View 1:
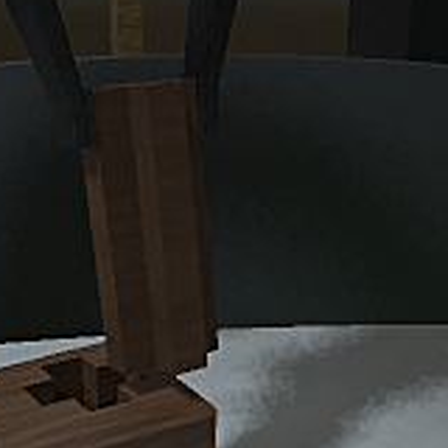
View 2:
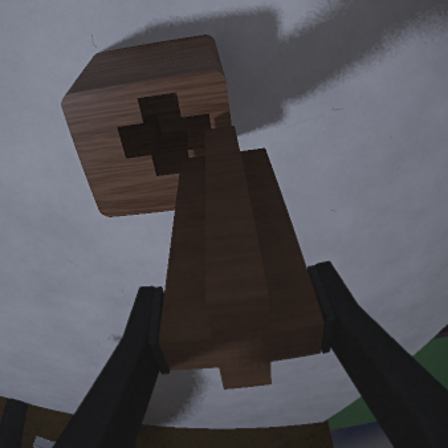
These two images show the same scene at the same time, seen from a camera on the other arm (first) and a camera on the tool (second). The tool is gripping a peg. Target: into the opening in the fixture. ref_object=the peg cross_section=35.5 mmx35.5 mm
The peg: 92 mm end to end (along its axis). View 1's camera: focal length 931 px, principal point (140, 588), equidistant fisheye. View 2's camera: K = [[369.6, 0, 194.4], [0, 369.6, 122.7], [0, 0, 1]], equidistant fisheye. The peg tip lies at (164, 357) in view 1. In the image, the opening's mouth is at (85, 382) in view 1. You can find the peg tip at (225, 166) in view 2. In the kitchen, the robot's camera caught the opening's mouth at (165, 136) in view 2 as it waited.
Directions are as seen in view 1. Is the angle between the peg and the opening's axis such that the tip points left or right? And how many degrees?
5 degrees right
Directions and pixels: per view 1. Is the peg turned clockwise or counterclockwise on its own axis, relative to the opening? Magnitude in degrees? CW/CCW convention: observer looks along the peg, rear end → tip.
0 degrees
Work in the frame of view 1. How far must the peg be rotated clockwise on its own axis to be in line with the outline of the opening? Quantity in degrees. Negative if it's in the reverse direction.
0
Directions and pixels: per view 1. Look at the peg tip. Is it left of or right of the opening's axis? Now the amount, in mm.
26.8 mm right
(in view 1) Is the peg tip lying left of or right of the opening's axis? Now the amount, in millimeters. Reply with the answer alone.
26.8 mm right
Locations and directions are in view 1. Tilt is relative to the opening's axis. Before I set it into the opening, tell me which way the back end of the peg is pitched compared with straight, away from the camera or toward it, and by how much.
Away from the camera by 6°
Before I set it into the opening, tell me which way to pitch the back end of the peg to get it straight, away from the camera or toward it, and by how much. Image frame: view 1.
Toward the camera by 6°
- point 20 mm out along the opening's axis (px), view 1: (82, 329)
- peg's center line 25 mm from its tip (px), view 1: (156, 286)
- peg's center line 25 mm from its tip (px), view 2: (228, 197)
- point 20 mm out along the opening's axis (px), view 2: (163, 162)
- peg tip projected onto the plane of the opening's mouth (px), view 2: (223, 154)
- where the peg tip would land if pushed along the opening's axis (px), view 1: (164, 381)
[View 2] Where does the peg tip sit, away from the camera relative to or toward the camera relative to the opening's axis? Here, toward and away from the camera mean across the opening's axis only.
away
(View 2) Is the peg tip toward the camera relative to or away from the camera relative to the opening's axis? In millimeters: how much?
10.4 mm away
